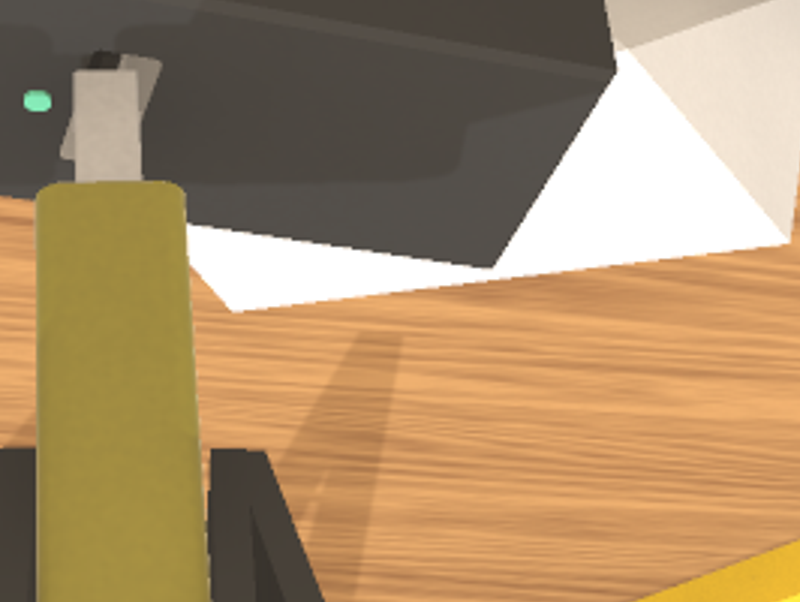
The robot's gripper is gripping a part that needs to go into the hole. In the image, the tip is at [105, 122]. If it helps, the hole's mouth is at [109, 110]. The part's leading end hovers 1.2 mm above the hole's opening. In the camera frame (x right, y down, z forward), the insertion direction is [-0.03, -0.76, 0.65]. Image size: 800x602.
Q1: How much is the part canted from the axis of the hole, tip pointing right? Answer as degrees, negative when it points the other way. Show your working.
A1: Tip at [105, 122]
30 mm back along its center line: [117, 484]
If it were straight, that would be at [94, 485]
The difference has a component of 22.4 px right
At about 15.84 px/mm, that's 22.4 / 15.84 = 1.4 mm
Its tail end leans asin(1.4 / 30) = 3° that way, so its tip points left
So: -3

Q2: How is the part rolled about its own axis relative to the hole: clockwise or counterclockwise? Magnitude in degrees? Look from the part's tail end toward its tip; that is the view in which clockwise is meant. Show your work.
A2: Across its tip, its midline runs from [74, 123] to [136, 122]
Matched to the hole, that would run from [74, 119] to [135, 126]
So it's rolled about 13° counterclockwise
So: 13 degrees counterclockwise

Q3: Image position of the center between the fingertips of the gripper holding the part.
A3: [124, 492]

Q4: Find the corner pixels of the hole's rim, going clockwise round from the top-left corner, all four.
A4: [94, 49], [163, 60], [123, 167], [58, 157]

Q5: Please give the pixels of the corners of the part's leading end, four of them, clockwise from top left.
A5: [73, 68], [137, 67], [134, 173], [75, 175]

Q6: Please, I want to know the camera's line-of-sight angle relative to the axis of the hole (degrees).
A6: 50

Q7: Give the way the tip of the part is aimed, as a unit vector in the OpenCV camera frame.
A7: [-0.08, -0.76, 0.65]

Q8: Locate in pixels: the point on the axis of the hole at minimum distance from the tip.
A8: [109, 123]

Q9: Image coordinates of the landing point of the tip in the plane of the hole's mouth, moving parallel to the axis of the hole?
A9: [105, 110]
